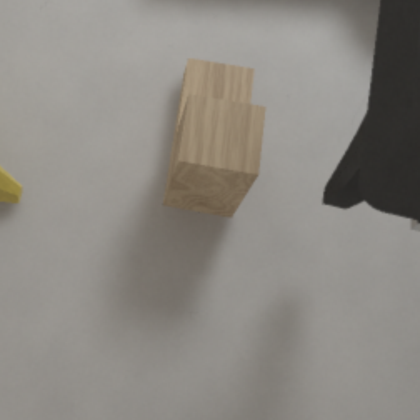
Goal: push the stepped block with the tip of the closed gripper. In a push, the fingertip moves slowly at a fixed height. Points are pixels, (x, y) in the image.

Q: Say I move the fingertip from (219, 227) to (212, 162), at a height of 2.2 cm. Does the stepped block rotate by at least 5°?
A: No.
